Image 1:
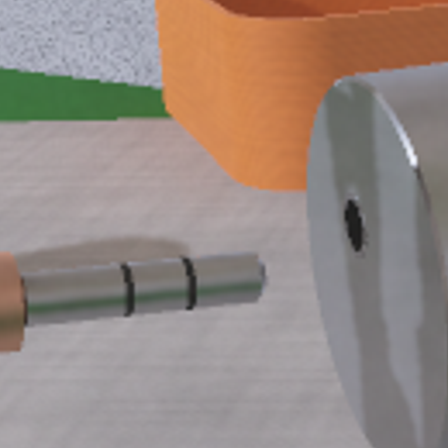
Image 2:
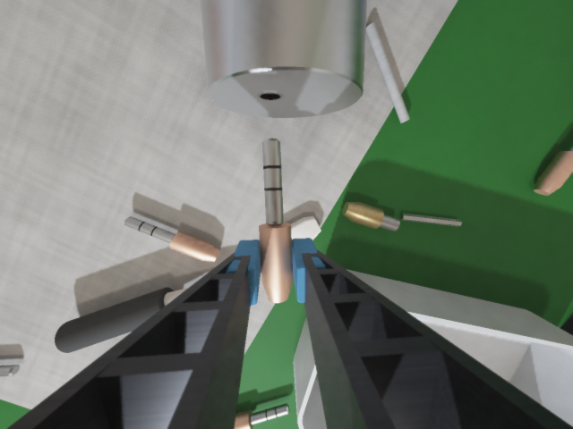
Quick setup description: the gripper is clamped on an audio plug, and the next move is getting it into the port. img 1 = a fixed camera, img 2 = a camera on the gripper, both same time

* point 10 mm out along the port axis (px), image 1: (277, 238)
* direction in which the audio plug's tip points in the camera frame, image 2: [-0.03, -0.99, -0.12]
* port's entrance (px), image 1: (354, 225)
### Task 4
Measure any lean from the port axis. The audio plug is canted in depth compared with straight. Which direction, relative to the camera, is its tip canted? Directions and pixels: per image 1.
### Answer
Away from the camera
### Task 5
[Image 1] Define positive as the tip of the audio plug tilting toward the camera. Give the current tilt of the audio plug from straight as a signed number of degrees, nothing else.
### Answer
-2
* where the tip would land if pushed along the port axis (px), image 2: (269, 100)
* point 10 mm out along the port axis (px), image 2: (271, 130)
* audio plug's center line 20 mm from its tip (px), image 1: (98, 292)
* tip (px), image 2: (271, 139)
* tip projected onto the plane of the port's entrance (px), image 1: (356, 259)
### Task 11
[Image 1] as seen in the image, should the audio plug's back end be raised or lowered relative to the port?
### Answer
it should be lowered.
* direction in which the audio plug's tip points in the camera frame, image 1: [0.90, -0.08, 0.42]
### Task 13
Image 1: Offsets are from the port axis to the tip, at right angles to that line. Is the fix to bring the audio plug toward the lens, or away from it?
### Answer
Toward the lens, 2 mm.
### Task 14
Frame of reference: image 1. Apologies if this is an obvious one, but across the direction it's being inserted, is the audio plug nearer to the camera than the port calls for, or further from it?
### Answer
further
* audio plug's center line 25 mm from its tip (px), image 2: (274, 211)
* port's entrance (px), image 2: (270, 96)
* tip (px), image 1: (260, 275)
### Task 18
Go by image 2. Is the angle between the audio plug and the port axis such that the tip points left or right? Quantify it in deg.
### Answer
1 degree left
